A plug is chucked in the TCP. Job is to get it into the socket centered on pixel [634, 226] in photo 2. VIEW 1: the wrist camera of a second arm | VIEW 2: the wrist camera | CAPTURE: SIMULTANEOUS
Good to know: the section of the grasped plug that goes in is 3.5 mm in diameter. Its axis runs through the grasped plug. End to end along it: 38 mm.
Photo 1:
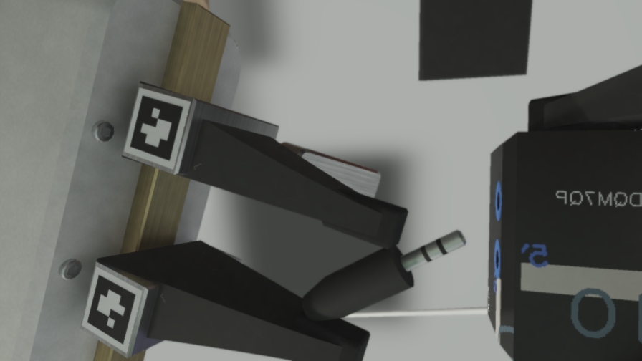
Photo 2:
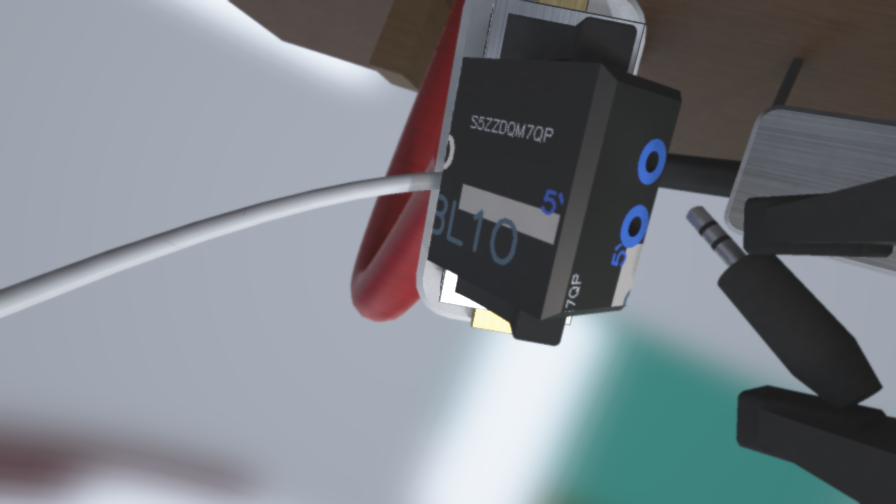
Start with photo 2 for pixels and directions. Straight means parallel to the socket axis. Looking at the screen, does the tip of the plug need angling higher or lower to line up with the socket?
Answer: Lower

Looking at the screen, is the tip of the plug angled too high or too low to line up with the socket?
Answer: Too high

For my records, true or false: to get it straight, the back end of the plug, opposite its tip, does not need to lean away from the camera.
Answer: False

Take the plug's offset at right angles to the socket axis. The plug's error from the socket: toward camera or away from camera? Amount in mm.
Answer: Away from camera, 5 mm.

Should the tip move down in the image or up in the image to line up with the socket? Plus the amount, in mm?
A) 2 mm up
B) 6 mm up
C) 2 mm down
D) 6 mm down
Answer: D

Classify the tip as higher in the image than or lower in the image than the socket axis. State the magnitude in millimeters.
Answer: Higher, 6 mm

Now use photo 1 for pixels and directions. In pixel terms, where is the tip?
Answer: (463, 236)

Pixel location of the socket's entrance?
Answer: (497, 259)

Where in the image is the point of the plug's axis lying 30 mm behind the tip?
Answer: (340, 293)

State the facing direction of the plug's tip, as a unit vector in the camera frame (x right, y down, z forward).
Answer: [0.81, -0.48, -0.34]

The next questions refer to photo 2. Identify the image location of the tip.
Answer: (692, 211)

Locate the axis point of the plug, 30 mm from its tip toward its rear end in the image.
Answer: (815, 349)

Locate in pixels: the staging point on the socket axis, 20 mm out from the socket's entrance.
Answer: (741, 259)

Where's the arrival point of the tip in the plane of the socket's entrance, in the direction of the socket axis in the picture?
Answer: (658, 202)

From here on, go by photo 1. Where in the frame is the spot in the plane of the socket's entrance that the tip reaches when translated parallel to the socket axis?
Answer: (501, 238)
